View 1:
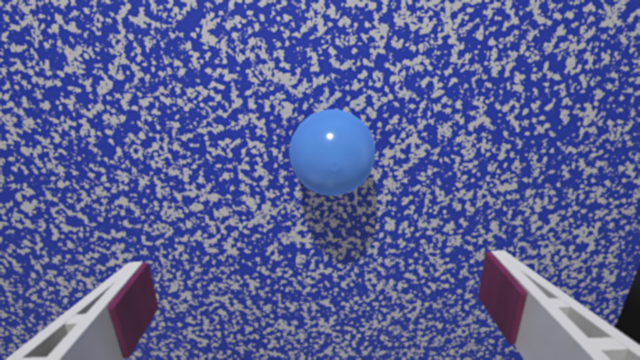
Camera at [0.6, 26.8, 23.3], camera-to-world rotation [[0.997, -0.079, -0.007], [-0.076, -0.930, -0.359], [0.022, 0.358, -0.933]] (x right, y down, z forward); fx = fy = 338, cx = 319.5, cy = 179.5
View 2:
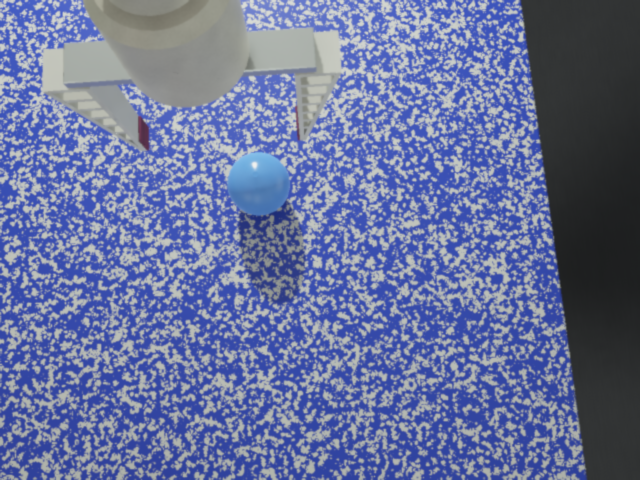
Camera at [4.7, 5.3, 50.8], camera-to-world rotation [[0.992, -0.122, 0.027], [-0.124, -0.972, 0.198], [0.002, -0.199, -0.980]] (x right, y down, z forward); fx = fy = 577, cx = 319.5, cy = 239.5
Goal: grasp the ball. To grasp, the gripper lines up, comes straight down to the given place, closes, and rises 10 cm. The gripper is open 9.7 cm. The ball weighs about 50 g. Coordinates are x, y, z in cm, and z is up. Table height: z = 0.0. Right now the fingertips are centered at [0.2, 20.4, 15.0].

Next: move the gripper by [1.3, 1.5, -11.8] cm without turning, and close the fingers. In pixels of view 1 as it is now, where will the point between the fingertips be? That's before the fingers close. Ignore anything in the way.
[335, 134]

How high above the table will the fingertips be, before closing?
3.2 cm

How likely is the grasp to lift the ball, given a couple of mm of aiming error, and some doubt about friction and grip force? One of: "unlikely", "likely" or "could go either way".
likely

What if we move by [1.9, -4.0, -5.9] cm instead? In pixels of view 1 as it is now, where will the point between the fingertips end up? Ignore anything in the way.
[359, 267]

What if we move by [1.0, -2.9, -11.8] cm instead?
[333, 200]

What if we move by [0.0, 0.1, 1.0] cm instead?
[319, 302]

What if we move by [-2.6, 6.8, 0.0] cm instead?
[180, 40]

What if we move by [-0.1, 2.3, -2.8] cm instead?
[308, 175]
